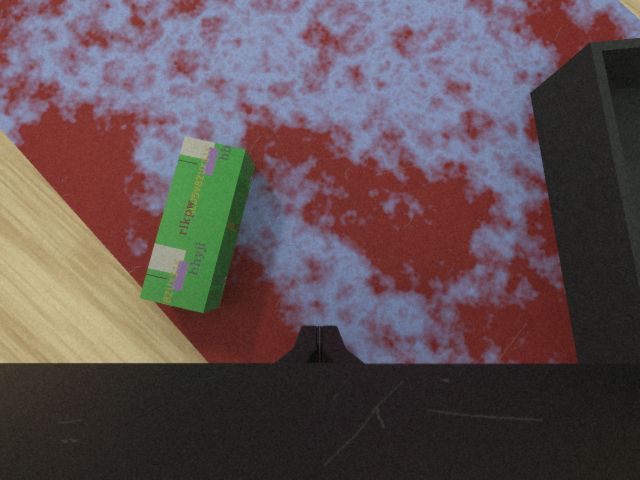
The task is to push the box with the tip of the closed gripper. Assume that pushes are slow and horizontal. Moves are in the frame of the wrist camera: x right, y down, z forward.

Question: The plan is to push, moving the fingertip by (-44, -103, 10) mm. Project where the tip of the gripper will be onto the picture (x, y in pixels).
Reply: (229, 121)

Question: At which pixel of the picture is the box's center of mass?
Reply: (202, 225)

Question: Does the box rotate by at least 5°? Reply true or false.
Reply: true

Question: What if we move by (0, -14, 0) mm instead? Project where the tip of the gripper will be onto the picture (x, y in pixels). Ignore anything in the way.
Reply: (319, 309)

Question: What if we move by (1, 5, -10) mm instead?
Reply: (321, 359)

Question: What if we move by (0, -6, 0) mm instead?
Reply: (319, 326)

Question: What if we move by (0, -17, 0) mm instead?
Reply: (319, 302)
